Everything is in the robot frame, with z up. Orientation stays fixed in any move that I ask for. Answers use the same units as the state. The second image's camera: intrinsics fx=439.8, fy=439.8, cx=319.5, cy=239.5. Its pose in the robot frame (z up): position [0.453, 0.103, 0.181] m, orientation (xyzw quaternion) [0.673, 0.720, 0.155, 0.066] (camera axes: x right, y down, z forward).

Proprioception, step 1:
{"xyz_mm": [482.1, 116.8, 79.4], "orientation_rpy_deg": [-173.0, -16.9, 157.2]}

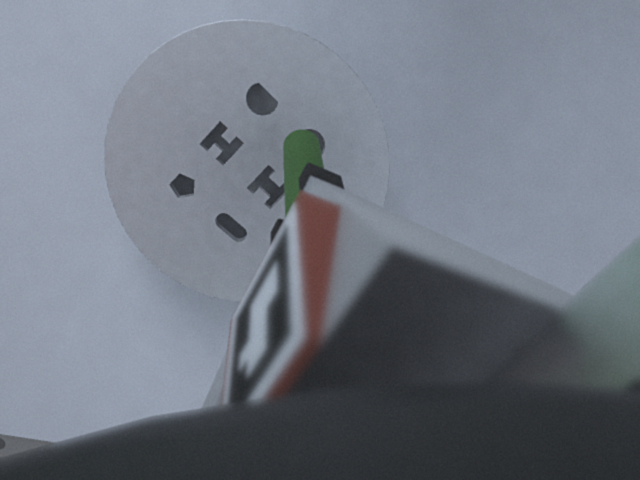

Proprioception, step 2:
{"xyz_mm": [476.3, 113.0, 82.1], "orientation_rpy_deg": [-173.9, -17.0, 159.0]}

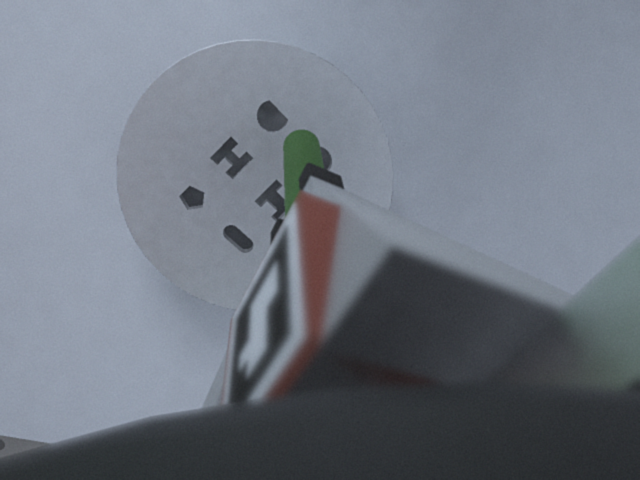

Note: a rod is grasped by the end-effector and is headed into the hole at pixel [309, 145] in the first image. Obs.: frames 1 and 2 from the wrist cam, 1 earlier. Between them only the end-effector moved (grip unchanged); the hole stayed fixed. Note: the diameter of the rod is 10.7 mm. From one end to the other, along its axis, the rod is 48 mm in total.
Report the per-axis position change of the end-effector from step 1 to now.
[-5.8, -3.8, 2.7]
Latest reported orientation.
[-173.9, -17.0, 159.0]
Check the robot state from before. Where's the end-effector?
[476.3, 113.0, 82.1]
